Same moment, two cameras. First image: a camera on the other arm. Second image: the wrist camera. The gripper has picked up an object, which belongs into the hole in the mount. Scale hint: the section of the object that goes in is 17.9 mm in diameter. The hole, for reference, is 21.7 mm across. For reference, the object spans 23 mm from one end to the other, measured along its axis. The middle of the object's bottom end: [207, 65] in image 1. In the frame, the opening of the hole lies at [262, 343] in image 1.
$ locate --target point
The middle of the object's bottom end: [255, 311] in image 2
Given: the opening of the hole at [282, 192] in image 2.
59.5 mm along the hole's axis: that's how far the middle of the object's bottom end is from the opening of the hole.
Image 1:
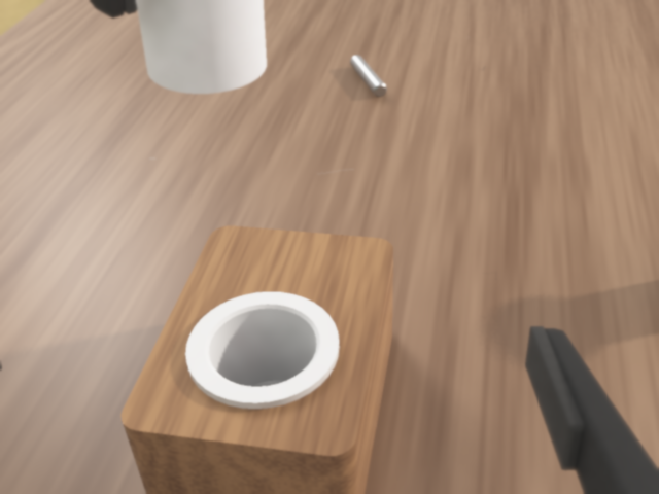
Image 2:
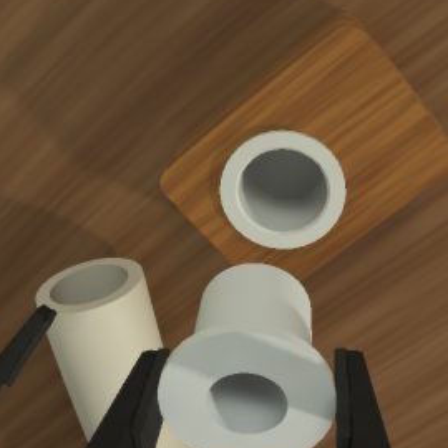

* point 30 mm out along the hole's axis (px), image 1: [245, 223]
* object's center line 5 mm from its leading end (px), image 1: [203, 34]
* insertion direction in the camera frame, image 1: [0.04, 0.78, 0.63]
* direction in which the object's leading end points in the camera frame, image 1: [-0.01, 0.77, 0.64]
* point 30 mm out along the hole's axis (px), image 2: [275, 246]
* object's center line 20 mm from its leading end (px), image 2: [247, 391]
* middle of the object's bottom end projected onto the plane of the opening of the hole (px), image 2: [276, 183]
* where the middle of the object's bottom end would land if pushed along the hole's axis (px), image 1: [249, 340]

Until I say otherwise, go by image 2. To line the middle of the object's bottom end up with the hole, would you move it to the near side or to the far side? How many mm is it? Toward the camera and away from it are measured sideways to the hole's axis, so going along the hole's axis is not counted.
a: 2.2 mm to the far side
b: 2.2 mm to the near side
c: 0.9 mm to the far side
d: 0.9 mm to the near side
a

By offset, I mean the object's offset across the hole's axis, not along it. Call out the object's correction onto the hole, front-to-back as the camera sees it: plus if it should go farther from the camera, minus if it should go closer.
+2.2 mm

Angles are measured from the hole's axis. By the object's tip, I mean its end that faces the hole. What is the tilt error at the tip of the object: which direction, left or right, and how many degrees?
Left, 1.7°

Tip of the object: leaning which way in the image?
Left

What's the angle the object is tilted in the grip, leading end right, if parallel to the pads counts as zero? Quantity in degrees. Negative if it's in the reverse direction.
-1.4

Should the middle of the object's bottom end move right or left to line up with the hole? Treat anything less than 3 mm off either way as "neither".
neither

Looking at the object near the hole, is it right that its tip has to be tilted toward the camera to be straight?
No
